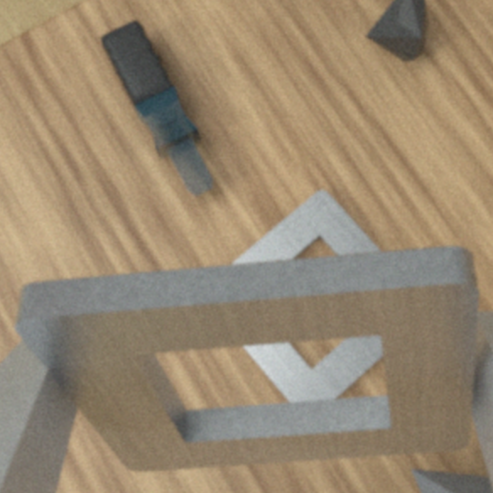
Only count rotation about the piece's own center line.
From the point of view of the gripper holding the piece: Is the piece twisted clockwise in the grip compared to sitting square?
no

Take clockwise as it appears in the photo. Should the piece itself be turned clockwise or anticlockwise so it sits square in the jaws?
clockwise
